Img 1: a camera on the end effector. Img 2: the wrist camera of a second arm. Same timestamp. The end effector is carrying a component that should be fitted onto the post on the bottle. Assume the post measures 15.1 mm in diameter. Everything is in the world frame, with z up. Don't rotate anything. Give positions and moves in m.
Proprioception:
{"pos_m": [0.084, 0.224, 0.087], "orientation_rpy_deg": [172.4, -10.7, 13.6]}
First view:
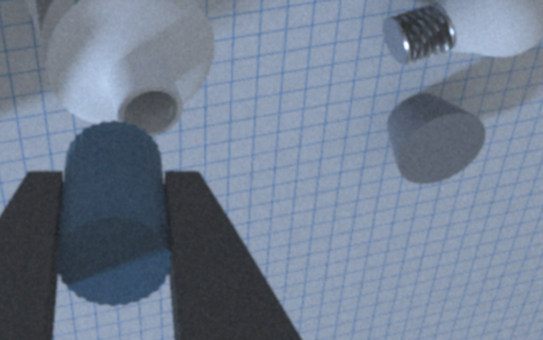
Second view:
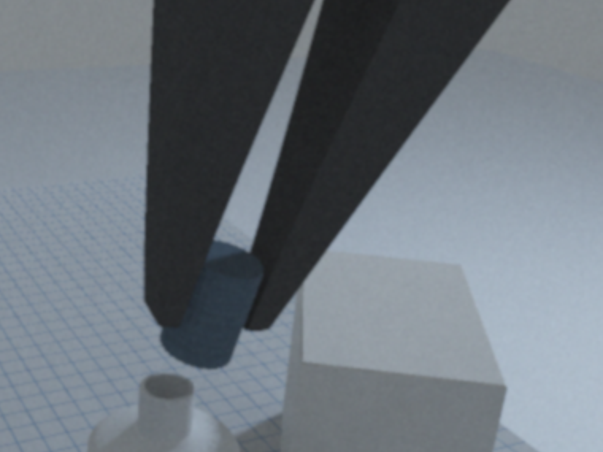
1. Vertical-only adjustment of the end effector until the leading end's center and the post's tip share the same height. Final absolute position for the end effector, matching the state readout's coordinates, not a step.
[0.084, 0.224, 0.079]

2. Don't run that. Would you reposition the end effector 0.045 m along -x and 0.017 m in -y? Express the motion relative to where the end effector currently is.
[-0.045, -0.017, 0.000]
